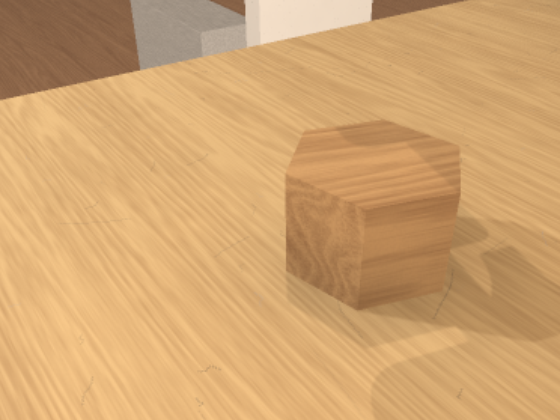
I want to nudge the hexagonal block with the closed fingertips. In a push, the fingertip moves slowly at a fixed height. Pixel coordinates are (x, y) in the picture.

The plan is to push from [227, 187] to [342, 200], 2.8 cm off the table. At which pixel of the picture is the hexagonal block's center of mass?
[371, 209]

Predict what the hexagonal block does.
It slides, and turns counterclockwise by about 30° (seen from above).
